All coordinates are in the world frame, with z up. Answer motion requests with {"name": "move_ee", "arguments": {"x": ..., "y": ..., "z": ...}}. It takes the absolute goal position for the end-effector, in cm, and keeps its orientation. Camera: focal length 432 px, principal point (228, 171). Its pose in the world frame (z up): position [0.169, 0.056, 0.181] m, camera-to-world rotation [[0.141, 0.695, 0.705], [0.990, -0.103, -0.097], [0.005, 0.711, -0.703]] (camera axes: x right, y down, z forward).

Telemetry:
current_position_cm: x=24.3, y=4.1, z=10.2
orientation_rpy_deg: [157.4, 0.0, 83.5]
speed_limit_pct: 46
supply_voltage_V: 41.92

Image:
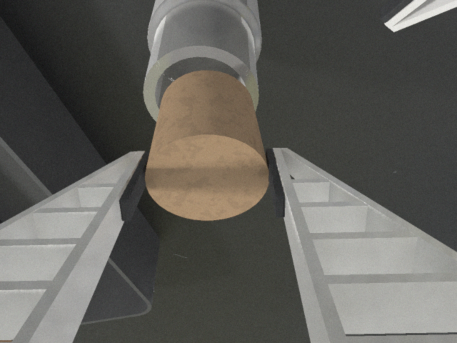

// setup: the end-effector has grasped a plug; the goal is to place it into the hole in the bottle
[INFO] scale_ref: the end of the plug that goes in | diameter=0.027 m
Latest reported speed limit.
46%

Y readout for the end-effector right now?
4.1 cm

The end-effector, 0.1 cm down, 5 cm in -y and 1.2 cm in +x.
{"name": "move_ee", "arguments": {"x": 25.5, "y": -0.9, "z": 10.1}}

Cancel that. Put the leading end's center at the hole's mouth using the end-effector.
{"name": "move_ee", "arguments": {"x": 24.6, "y": 3.8, "z": 9.1}}
